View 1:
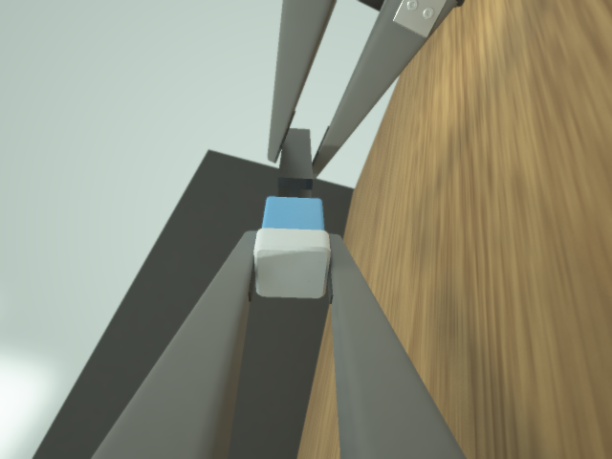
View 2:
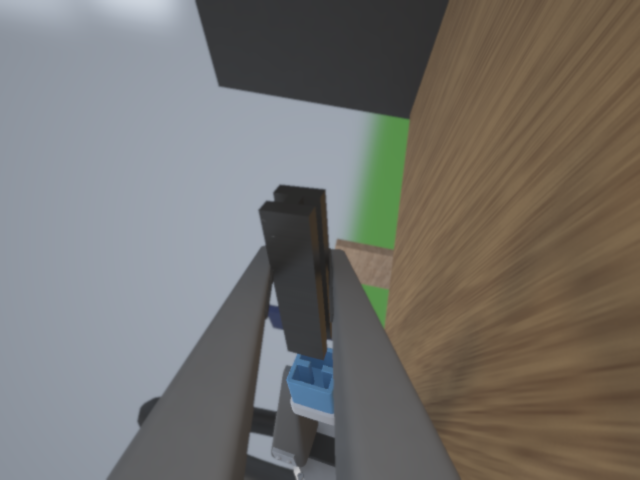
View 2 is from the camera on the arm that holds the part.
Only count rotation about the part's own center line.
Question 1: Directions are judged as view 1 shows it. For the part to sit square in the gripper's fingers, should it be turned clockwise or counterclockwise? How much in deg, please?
19° clockwise
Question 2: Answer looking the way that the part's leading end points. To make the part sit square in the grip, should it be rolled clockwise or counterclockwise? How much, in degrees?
19° counterclockwise
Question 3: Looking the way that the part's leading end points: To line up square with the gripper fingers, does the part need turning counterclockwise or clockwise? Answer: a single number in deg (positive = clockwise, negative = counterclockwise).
-19
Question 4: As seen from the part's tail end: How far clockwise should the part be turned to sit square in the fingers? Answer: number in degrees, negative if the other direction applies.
-19
